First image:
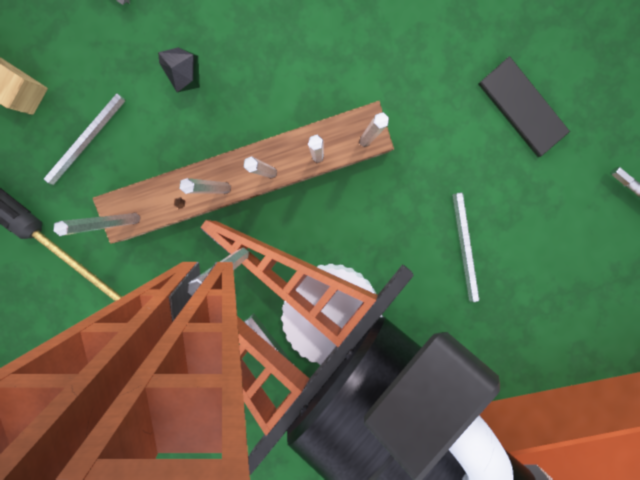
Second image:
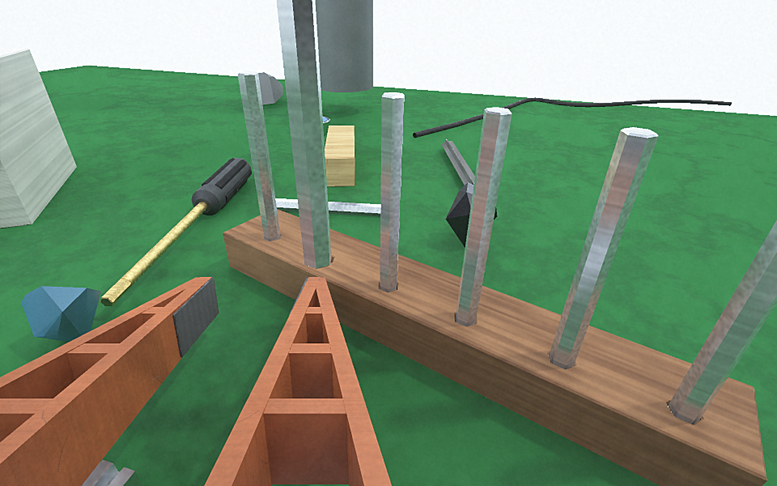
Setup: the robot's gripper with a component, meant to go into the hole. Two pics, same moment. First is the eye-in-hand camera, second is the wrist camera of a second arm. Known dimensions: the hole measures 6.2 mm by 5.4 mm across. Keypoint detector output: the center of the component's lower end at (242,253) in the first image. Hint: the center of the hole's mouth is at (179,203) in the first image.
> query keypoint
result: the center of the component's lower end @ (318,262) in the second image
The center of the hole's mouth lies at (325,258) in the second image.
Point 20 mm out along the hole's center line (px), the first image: (163,204)
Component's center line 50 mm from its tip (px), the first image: (208,279)
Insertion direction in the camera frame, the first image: [0.00, -0.11, 0.99]
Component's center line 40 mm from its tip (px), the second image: (299,41)
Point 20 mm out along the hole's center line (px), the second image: (321,204)
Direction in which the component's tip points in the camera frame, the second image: [-0.02, 0.85, 0.52]
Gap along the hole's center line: 28.0 mm
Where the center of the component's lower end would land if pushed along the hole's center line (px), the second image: (326,360)
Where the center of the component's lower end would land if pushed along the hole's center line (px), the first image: (254,245)

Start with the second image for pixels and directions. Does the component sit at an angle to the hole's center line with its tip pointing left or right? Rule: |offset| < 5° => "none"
none

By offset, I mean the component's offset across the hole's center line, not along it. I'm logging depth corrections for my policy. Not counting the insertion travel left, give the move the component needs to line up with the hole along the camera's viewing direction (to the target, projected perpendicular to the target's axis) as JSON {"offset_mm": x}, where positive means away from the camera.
{"offset_mm": 44.3}

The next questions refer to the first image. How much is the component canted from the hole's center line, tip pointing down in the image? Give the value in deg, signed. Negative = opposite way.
0

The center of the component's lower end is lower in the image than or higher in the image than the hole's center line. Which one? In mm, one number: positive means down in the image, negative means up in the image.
32.0

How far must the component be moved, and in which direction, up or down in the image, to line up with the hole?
32.0 mm up
